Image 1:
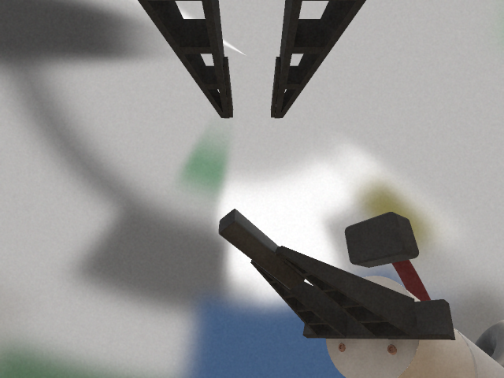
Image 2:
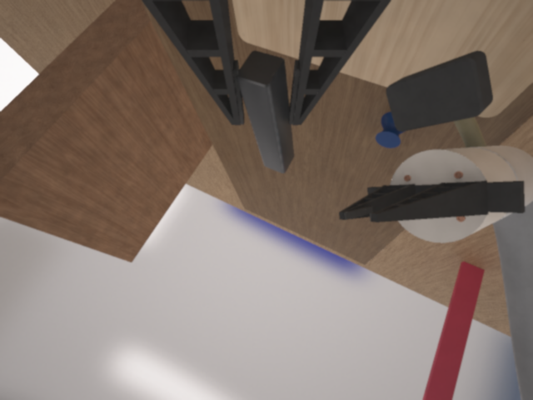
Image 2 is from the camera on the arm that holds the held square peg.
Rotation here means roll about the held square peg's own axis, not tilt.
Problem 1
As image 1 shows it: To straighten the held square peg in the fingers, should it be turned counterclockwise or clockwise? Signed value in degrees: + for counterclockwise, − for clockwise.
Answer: -28

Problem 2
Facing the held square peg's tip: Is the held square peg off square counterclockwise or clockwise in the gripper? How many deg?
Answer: counterclockwise, 28 degrees

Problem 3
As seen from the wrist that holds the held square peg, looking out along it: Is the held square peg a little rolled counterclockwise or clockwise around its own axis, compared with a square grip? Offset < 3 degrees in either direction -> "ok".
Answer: clockwise

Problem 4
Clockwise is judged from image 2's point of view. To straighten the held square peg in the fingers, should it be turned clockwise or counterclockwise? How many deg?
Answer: counterclockwise, 28 degrees

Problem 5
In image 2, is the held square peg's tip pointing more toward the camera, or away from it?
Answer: away
